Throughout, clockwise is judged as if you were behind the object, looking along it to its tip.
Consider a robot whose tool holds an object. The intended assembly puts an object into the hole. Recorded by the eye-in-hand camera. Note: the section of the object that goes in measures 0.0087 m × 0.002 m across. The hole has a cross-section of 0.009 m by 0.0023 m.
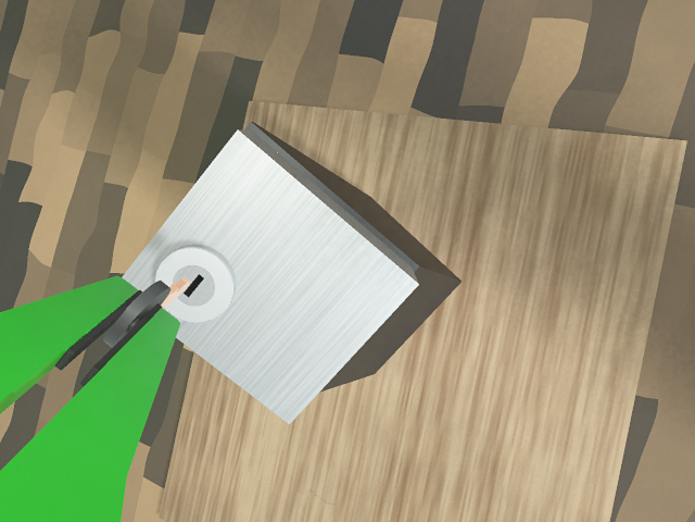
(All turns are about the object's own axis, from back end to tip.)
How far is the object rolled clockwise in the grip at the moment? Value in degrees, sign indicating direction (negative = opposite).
0
